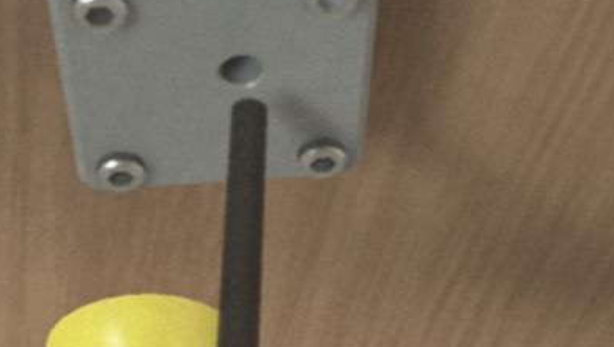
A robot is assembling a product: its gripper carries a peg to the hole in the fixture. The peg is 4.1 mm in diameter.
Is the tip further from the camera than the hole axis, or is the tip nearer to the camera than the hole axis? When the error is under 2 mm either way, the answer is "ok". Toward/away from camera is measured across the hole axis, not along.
ok
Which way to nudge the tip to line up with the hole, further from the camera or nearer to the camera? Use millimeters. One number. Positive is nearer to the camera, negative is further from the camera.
-0.4
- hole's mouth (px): (241, 72)
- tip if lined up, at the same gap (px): (246, 113)
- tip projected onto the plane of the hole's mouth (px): (245, 69)
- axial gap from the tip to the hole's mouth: 6.2 mm
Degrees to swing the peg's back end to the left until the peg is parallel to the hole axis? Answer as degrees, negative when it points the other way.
-7
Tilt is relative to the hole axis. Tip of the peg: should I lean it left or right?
Left.
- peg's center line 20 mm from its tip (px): (242, 255)
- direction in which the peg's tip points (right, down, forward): [0.04, -0.72, 0.69]
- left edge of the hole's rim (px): (220, 74)
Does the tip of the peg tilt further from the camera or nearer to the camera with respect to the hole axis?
further
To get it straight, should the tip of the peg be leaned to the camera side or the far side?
Lean it 3° to the camera side.
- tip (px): (249, 110)
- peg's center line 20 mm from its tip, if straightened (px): (265, 261)
